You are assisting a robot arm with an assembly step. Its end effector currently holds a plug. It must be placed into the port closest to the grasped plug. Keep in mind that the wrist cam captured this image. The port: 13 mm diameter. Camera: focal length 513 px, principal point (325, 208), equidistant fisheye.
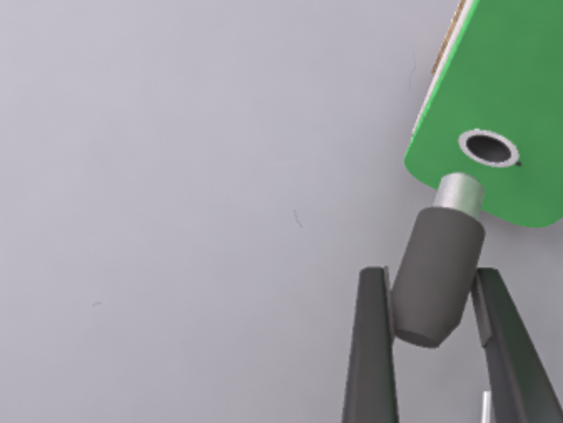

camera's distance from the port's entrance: 14.1 cm
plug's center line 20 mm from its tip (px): (444, 246)
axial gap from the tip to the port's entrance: 9.8 mm
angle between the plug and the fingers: 28°
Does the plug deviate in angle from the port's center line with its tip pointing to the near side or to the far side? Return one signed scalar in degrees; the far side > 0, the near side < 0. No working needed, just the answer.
5
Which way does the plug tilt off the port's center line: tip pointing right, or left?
left
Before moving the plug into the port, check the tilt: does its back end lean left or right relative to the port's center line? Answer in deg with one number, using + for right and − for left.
3
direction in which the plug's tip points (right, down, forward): [0.37, -0.84, 0.41]
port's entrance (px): (488, 149)
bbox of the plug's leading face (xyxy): [449, 172, 479, 191]
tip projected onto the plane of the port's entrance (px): (474, 152)
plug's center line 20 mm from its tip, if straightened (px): (440, 248)
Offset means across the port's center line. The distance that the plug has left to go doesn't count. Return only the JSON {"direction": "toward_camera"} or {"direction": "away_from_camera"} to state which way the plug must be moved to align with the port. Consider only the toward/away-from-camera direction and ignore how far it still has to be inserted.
{"direction": "toward_camera"}
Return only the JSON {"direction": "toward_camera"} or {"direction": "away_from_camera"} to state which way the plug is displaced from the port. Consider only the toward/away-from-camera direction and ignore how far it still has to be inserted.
{"direction": "away_from_camera"}
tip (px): (464, 182)
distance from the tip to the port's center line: 5.3 mm
